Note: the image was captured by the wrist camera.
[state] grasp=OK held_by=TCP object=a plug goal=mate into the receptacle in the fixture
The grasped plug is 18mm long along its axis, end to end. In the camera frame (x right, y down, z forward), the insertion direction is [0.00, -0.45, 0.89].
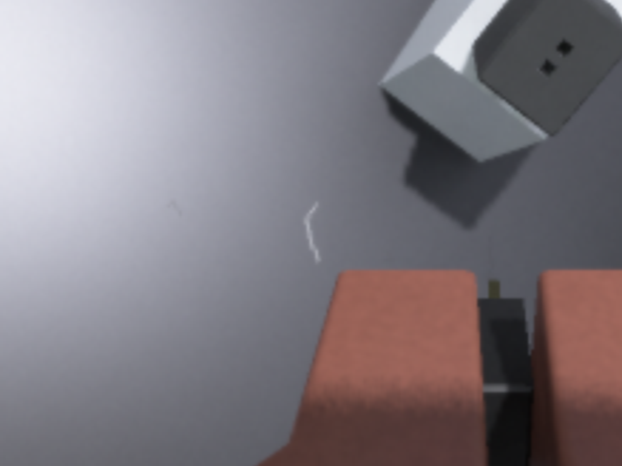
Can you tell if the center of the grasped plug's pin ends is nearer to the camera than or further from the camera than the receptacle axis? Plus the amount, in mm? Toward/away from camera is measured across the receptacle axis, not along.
further, 4.4 mm
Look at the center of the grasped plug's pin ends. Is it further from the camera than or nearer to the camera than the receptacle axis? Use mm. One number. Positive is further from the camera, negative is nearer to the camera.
4.4
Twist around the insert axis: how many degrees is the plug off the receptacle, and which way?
38°, counterclockwise
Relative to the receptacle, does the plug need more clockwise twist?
Yes.
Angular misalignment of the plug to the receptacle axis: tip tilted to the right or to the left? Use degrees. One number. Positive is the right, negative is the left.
2
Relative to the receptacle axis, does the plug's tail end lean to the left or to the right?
left
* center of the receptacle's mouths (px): (556, 58)
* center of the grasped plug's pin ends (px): (493, 300)
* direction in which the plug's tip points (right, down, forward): [0.02, -0.48, 0.88]
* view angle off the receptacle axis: 15 deg
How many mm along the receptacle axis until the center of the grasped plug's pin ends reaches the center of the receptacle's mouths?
Can't tell exactly from nearly end-on: roughly 31 to 46 mm. A look from the side would help.
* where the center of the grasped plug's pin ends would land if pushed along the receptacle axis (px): (469, 127)
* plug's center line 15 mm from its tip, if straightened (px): (506, 398)
